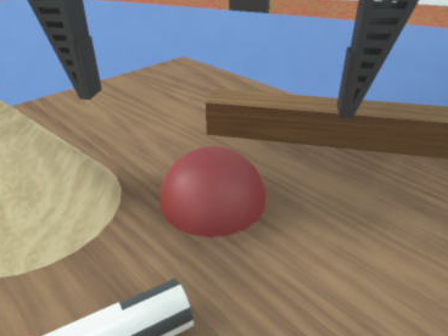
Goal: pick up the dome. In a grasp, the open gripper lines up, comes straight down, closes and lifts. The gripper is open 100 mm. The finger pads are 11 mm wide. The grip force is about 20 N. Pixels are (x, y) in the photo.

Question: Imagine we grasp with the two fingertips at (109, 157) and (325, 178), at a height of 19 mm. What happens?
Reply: It slips out of the fingers as they lift.
